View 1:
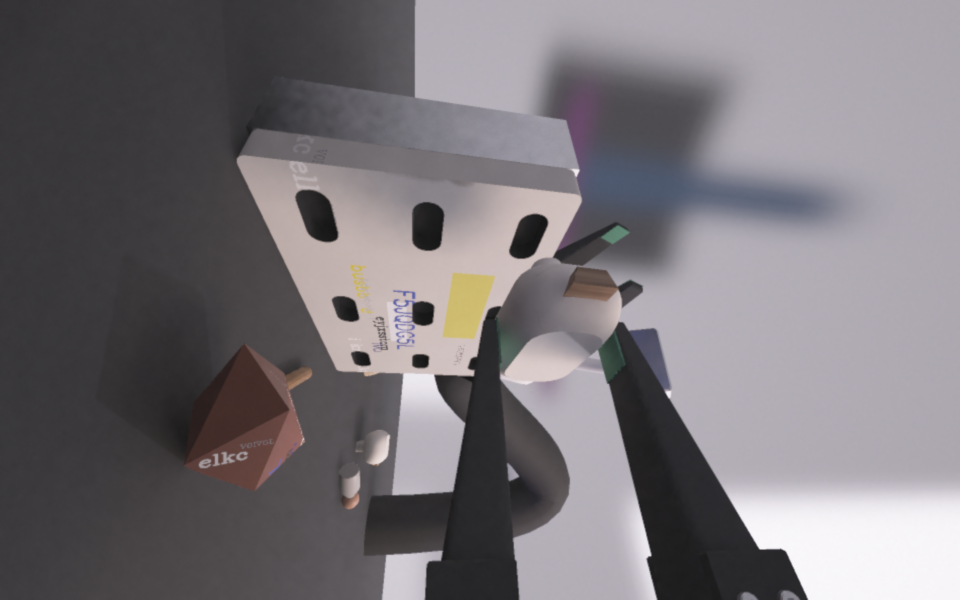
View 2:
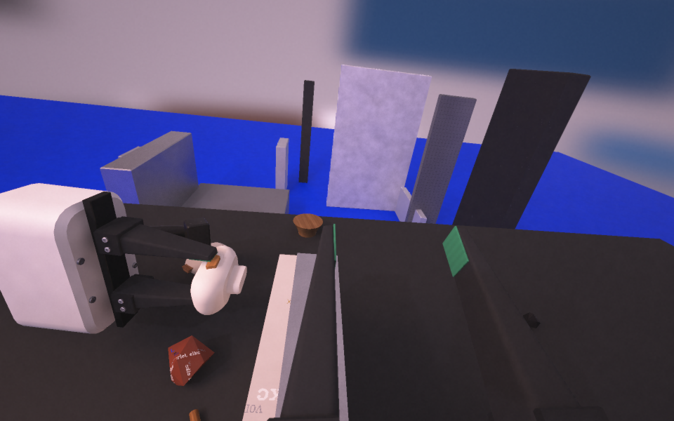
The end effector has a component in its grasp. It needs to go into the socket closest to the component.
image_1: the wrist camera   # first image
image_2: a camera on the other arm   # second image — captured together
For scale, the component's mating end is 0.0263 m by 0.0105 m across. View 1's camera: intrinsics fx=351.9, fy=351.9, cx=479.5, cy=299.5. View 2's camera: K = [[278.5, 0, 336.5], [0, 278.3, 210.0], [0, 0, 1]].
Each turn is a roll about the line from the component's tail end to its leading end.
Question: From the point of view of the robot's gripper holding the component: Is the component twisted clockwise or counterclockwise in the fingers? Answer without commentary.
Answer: clockwise

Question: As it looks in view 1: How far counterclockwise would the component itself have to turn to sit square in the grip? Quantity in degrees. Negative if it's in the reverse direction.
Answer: 8.5

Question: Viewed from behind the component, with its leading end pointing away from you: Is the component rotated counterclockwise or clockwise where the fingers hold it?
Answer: clockwise

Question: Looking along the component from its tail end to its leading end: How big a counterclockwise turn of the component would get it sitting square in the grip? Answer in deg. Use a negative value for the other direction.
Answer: 8.5

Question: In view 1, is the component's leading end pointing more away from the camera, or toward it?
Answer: away
